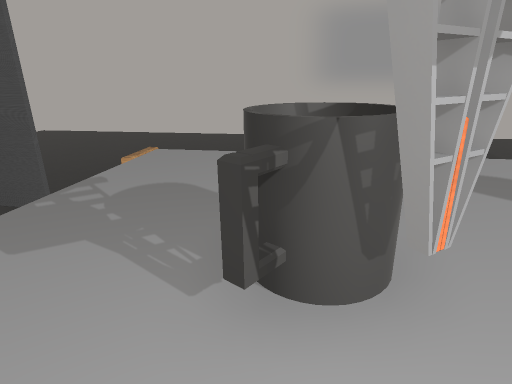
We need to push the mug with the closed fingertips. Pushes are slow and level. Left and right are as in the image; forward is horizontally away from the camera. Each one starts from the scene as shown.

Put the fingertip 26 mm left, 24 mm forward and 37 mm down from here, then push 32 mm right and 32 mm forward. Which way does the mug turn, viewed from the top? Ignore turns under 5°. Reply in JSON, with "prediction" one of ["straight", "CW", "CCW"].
{"prediction": "CCW"}

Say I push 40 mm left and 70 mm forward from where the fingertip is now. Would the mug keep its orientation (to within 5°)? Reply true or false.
false

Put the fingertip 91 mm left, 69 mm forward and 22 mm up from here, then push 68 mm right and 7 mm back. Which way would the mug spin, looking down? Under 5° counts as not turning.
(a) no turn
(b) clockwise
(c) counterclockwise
c

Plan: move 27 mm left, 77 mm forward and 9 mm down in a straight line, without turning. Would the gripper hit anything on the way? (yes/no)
yes

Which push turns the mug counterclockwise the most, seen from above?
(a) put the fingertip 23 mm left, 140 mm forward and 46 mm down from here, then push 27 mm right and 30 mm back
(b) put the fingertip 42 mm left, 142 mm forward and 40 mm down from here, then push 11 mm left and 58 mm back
(b)
